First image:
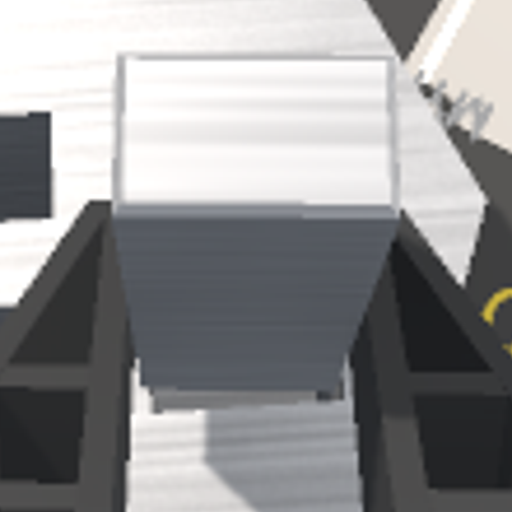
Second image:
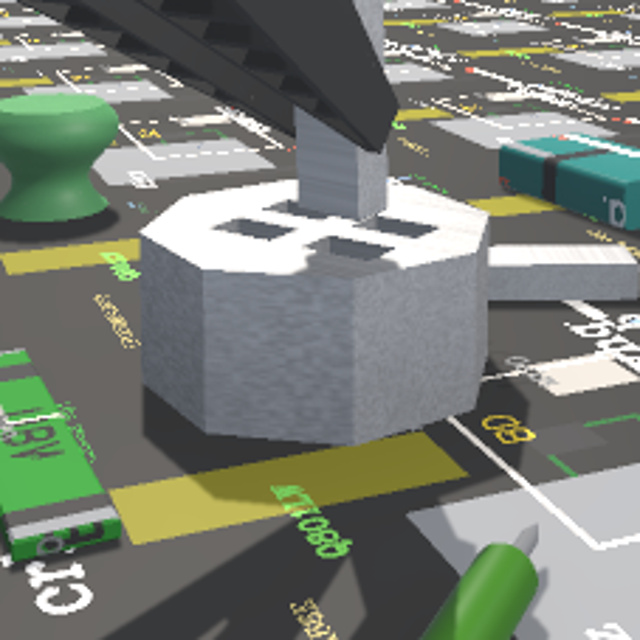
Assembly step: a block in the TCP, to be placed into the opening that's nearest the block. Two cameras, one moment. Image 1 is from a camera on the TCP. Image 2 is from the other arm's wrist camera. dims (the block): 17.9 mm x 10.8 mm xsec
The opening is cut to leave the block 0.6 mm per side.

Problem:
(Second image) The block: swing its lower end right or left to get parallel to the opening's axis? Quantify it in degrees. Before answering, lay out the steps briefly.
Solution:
Lower end at [342, 210]
10 mm back along its center line: [341, 168]
If it were straight, that would be at [343, 167]
The difference has a component of 1.2 px left
At about 4.38 px/mm, that's 1.2 / 4.38 = 0.3 mm
Its top leans asin(0.3 / 10) = 2° that way, so its lower end points right
Answer: 2° left

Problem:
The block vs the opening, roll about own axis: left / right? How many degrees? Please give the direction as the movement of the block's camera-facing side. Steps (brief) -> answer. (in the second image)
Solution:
Across its lower end, its midline runs from [315, 204] to [371, 216]
Matched to the opening, that would run from [313, 204] to [373, 215]
So it's rolled about 5° left
Answer: 5° left

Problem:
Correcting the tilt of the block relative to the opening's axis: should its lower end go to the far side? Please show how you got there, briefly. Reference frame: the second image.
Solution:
If it were straight, the block would be seen about 74° from end-on
It's seen about 72° from end-on
Its top leans 74 - 72 = 2° to the near side, so its lower end points to the far side
Answer: no
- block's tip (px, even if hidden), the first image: [237, 334]
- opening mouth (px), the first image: [243, 346]
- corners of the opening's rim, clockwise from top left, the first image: [143, 295], [332, 281], [345, 400], [151, 413]
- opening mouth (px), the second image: [348, 247]
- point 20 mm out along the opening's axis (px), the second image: [348, 163]
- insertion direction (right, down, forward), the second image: [0.00, 0.99, 0.12]
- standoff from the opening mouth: 9.0 mm
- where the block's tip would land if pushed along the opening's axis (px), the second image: [342, 248]
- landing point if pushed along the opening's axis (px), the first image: [236, 358]

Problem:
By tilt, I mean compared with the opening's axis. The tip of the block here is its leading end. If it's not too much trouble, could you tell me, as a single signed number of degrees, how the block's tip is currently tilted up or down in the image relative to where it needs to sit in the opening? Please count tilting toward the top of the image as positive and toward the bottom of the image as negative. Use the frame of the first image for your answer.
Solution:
+3°

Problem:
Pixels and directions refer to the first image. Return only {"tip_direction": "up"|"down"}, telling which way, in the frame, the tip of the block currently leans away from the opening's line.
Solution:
{"tip_direction": "up"}
